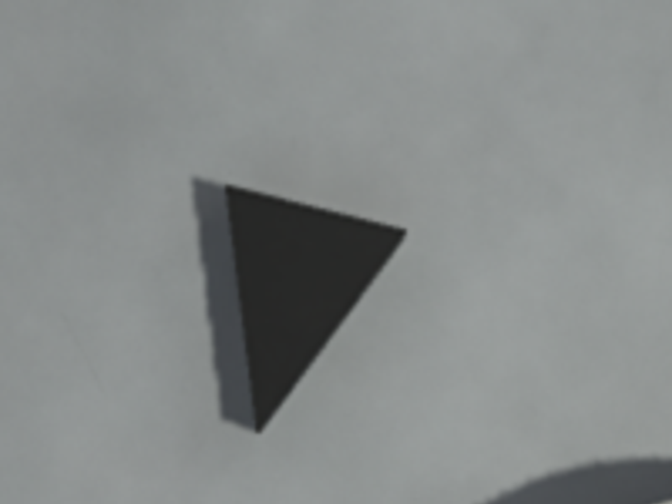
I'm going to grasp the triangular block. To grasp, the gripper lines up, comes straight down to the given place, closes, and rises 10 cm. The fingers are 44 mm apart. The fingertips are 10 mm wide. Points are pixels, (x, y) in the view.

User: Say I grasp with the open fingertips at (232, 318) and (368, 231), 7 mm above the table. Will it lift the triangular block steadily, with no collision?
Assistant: No
